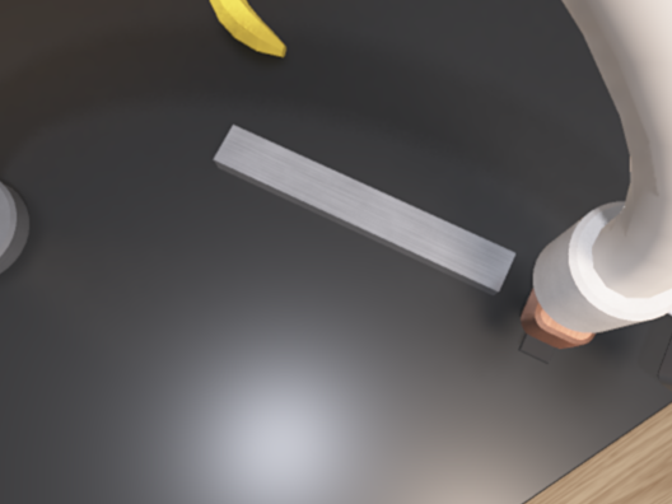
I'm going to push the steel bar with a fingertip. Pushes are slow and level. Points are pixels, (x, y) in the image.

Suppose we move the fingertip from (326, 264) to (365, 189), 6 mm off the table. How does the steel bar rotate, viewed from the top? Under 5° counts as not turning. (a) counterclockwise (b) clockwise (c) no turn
b
